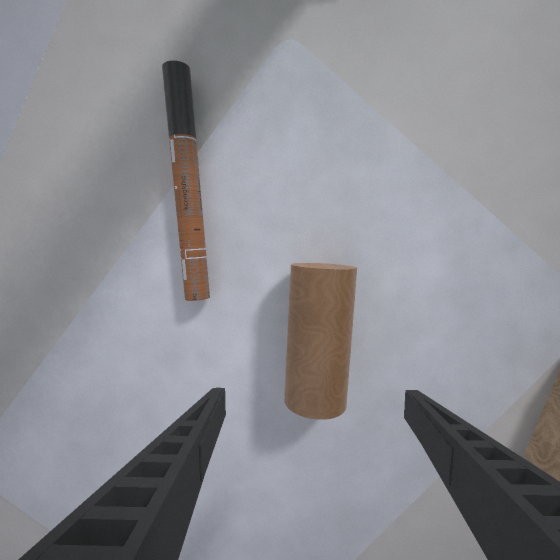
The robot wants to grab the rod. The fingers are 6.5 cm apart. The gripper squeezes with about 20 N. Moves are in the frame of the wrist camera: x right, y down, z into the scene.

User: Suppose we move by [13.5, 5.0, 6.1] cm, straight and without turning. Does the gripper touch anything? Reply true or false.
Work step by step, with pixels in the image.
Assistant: Path of the gripper's tip: [314, 402] to [542, 448]
Height above the table: 10.0 cm to 4.3 cm
Nothing is in the way.
Answer: false
